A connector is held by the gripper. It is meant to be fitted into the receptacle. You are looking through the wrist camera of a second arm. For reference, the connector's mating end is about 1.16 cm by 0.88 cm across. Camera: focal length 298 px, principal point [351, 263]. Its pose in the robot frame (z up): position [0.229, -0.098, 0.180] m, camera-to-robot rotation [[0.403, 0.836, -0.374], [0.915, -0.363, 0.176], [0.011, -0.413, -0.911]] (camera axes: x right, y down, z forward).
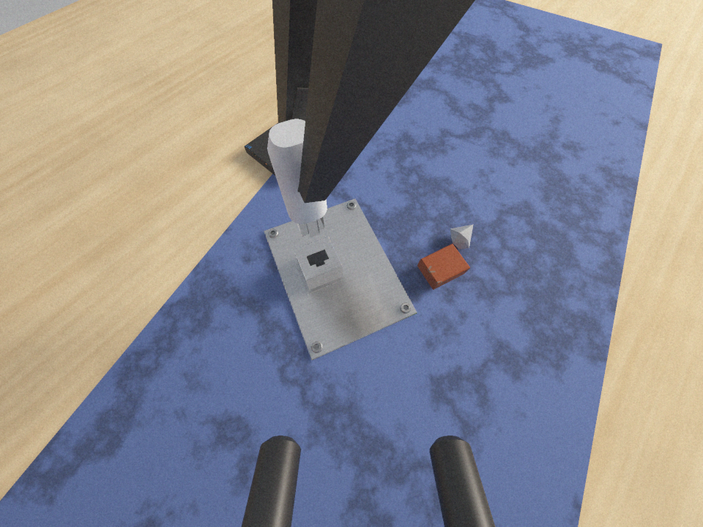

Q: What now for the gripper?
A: It's lined up and straight, so push it straight in.
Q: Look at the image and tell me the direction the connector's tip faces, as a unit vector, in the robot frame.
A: [0.01, 0.00, -1.00]
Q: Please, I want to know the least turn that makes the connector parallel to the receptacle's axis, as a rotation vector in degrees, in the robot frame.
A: [0, 0, 0]
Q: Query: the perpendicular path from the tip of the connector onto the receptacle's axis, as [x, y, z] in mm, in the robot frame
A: [-0.1, 0.0, 0.0]
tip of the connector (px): [311, 227]
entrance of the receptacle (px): [317, 257]
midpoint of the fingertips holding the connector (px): [300, 175]
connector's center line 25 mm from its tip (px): [304, 195]
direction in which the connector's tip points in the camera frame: [-0.01, 0.42, 0.91]
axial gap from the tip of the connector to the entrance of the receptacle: 34.8 mm
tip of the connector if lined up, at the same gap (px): [311, 227]
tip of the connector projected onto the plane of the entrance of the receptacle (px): [317, 257]
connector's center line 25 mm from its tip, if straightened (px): [304, 195]
